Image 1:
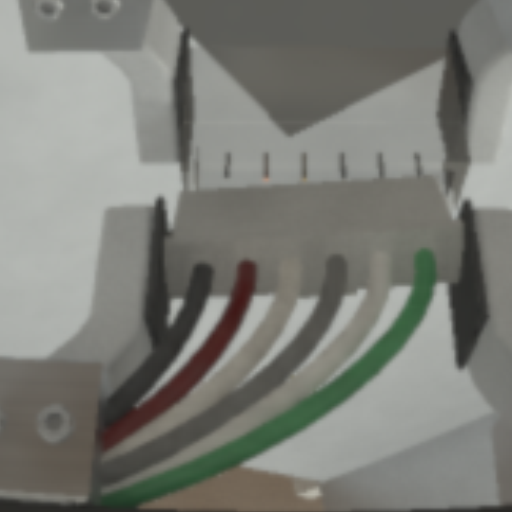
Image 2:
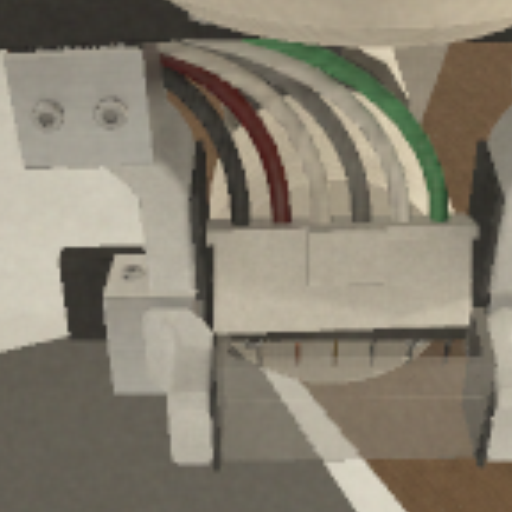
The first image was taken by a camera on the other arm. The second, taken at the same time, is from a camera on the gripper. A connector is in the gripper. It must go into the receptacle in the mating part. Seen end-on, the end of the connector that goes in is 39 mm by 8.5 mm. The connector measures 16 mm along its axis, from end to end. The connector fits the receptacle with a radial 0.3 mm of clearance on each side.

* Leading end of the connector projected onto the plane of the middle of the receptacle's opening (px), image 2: [339, 337]
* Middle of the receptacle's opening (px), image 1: [324, 187]
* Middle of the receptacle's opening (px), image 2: [355, 336]
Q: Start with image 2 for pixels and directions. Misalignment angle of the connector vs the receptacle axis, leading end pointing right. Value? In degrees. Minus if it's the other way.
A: 3
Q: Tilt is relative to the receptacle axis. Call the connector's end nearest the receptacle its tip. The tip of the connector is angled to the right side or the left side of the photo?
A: It is angled to the right side.
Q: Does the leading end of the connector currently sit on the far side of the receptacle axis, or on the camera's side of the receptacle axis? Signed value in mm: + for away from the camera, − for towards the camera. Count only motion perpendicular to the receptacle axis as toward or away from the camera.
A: -0.6
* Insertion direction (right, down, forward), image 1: [0.00, -0.81, 0.59]
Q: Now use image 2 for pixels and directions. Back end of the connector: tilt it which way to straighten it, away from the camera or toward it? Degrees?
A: Toward the camera, 27°
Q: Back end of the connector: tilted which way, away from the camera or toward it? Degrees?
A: Away from the camera, 27°
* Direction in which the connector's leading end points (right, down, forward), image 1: [0.01, -0.45, 0.89]
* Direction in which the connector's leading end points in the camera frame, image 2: [0.01, 0.95, 0.32]
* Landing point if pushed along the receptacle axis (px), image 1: [308, 188]
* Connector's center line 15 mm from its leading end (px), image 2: [341, 227]
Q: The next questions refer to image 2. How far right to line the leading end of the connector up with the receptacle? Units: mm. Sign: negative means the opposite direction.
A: 2.4
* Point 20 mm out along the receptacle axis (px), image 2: [363, 238]
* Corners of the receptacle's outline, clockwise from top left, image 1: [193, 169], [456, 169], [446, 203], [197, 204]
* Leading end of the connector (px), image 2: [340, 322]
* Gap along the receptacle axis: 3.4 mm
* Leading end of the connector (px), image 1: [309, 207]
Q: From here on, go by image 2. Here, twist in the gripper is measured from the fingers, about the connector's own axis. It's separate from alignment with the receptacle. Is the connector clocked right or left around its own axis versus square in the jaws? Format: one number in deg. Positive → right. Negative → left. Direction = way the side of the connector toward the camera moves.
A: 4
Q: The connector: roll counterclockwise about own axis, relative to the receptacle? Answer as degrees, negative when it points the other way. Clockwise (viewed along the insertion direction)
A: 4
